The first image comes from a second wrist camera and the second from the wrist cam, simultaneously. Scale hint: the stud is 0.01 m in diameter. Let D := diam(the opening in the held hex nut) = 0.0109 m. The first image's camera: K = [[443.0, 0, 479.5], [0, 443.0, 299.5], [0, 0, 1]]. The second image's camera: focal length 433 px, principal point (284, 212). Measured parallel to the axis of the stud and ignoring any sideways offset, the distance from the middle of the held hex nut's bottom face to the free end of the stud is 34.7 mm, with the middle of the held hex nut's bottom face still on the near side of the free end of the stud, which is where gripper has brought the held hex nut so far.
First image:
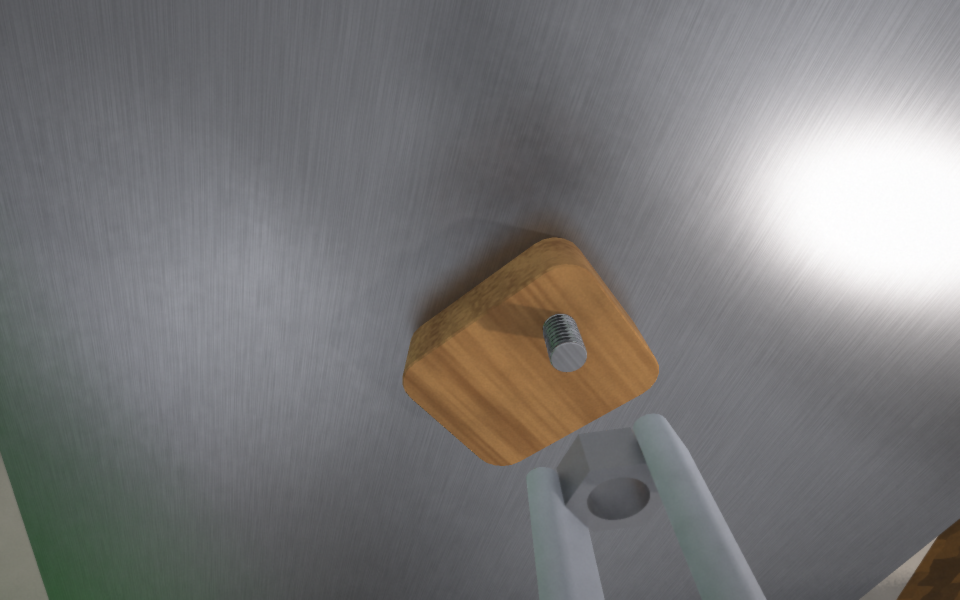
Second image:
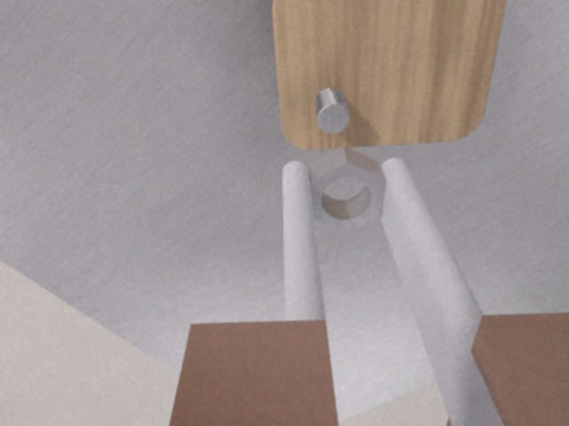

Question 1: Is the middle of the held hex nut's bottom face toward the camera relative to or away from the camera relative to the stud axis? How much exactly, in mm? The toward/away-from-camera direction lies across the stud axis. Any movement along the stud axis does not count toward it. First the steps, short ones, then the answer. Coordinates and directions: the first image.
The first image: leading end at (604, 460), stud at (568, 358)
The second image: leading end at (342, 180), stud at (333, 119)
Let g be the gap along the axis, d the offset away from the first image's camera, and s the offset to the right in the first image
s ≈ 0.7 mm
In the first image it looks 20.2 mm out along the axis: 0.61 g + 0.79 d = 20.2
In the second image it looks 14.2 mm out along the axis: 0.39 g - 0.78 d - 0.48 s = 14.2
Solving: g = 34.7 mm, d = -1.3 mm
=> toward, 1.3 mm
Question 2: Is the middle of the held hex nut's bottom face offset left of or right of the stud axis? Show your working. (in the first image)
Leading end at (604, 460), stud at (568, 358)
Gap along the axis ≈ 34.7 mm
Pushed straight on, it lands at (570, 353)
Its miss has a component of 2.6 px right
Scale that way ≈ 3.91 px/mm
Offset = 2.6 / 3.91 = 0.7 mm
=> right
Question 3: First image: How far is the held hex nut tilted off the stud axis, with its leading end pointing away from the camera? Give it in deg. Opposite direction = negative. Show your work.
Leading end at (604, 460)
10 mm back along its center line: (621, 507)
If it were straight, that would be at (619, 507)
The difference has a component of 0.3 px toward the camera
At about 3.78 px/mm, that's 0.3 / 3.78 = 0.1 mm
Its back end leans asin(0.1 / 10) = 1° that way, so its leading end points away from the camera
=> 1
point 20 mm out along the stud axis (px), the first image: (585, 412)
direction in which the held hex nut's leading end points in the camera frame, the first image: [-0.03, -0.47, 0.88]
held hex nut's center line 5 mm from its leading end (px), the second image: (344, 191)
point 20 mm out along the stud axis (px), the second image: (340, 148)
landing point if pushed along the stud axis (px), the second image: (330, 123)
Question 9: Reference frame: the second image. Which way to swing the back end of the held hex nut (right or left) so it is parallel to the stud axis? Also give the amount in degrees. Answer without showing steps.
right, 1 degree
